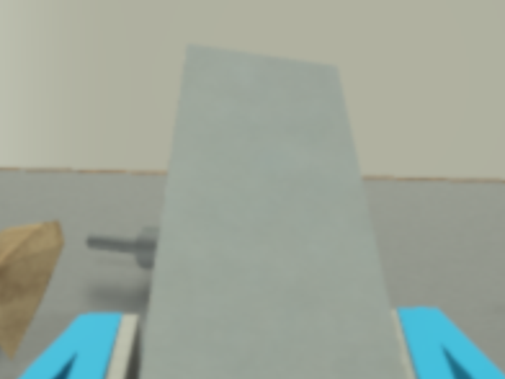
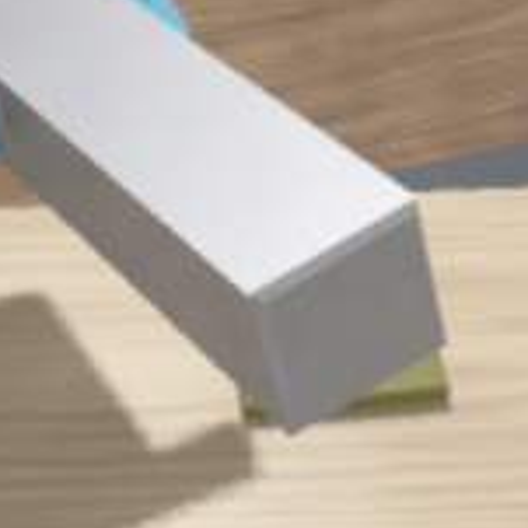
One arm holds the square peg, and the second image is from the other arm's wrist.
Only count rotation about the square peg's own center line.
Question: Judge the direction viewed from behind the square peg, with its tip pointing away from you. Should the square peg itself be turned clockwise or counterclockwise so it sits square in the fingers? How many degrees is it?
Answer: Counterclockwise, 10 degrees
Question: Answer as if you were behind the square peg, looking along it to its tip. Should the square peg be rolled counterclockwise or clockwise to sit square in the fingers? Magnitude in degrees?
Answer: Counterclockwise, 10 degrees
